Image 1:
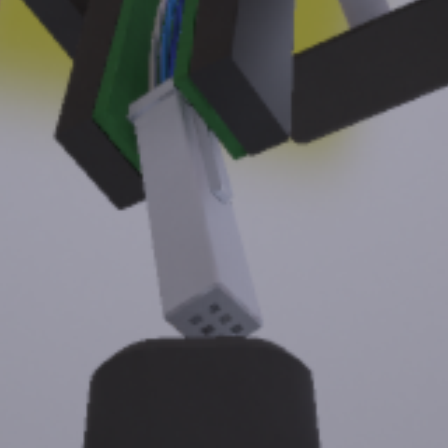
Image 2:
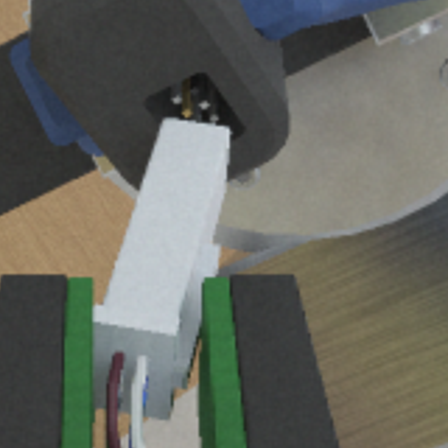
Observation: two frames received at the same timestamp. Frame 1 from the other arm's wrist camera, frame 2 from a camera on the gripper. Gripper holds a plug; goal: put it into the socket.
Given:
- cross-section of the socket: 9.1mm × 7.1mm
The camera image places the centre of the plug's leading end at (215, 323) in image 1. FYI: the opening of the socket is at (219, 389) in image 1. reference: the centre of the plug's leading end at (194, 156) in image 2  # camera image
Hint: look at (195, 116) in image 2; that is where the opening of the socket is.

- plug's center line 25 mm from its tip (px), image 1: (177, 143)
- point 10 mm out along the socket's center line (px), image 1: (217, 283)
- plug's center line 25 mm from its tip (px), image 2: (142, 331)
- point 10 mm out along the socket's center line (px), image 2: (199, 182)
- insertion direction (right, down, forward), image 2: [0.00, -0.69, 0.72]
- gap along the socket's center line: 6 mm
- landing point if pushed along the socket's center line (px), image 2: (191, 117)
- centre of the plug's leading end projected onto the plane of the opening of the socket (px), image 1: (216, 389)
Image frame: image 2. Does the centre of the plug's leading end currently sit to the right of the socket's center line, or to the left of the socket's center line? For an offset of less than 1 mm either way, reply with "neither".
neither
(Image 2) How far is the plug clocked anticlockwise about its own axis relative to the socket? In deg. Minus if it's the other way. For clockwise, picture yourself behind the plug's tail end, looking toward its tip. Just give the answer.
-33
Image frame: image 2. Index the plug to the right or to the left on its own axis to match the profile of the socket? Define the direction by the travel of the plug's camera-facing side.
left
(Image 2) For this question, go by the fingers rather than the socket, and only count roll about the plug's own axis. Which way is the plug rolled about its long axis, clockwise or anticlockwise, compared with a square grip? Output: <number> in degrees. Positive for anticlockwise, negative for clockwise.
-2
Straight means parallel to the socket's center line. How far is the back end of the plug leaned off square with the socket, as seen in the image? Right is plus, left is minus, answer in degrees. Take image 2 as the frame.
-12°
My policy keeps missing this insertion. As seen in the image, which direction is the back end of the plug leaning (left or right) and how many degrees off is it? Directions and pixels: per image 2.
Left, 12 degrees
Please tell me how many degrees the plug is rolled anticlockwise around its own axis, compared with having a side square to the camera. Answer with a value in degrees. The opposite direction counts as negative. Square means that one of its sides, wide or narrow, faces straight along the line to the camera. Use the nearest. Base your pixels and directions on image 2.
10
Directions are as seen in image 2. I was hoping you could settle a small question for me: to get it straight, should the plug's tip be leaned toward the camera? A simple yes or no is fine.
Yes
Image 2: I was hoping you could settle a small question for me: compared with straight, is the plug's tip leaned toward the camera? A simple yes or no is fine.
No
